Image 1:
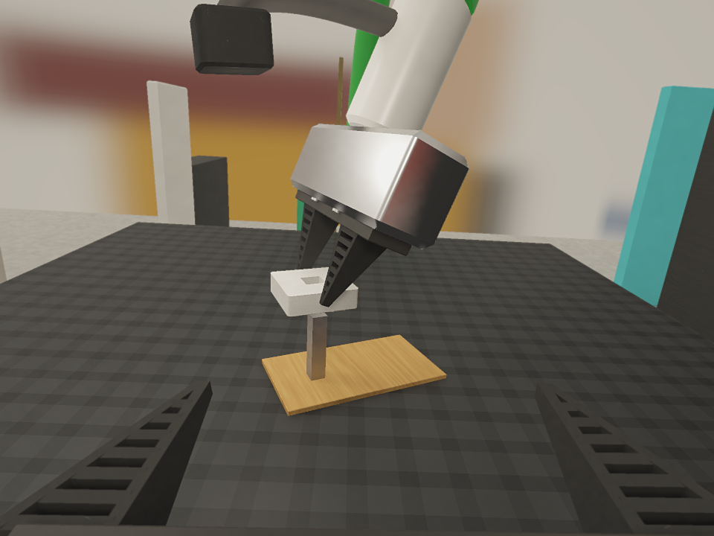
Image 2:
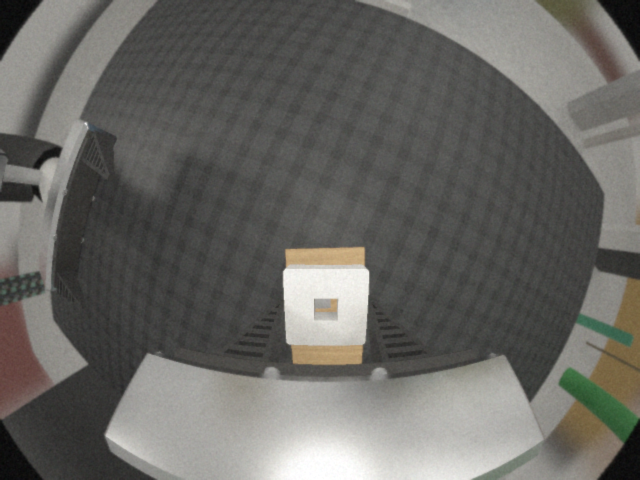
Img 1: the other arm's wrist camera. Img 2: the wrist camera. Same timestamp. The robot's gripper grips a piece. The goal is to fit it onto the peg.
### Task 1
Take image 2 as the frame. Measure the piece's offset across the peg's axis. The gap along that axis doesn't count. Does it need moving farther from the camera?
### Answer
Yes.
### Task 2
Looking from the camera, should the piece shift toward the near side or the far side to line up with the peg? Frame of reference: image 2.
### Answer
Far side
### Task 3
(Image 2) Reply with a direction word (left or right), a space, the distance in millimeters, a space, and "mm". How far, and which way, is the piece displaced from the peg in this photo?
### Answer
right 1.8 mm
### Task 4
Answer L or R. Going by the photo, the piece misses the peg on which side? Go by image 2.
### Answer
R
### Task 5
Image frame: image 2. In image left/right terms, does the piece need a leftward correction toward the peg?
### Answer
Yes
